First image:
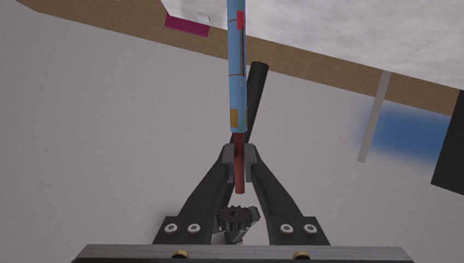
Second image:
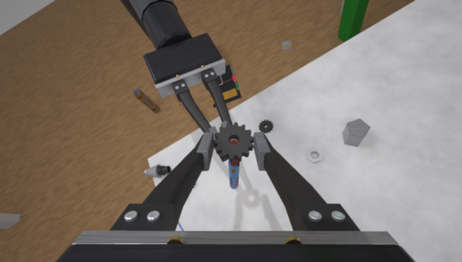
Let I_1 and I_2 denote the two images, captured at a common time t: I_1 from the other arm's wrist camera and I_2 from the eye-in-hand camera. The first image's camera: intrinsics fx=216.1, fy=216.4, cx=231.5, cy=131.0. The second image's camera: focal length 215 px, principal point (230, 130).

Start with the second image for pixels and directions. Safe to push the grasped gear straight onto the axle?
Not yet. Move the grasped gear 12.1 mm away from the viewer. Then guide it straight on.
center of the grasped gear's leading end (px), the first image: (234, 213)
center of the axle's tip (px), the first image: (240, 192)
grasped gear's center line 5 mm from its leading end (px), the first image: (234, 218)
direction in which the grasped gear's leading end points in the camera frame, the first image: [-0.02, -0.99, -0.14]
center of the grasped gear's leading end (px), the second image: (233, 143)
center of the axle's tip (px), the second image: (233, 143)
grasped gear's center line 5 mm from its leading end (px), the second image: (233, 141)
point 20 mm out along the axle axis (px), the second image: (233, 134)
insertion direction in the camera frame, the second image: [0.01, 0.48, 0.88]
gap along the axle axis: 25.9 mm
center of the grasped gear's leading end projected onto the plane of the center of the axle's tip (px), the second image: (233, 155)
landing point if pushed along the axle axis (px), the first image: (233, 187)
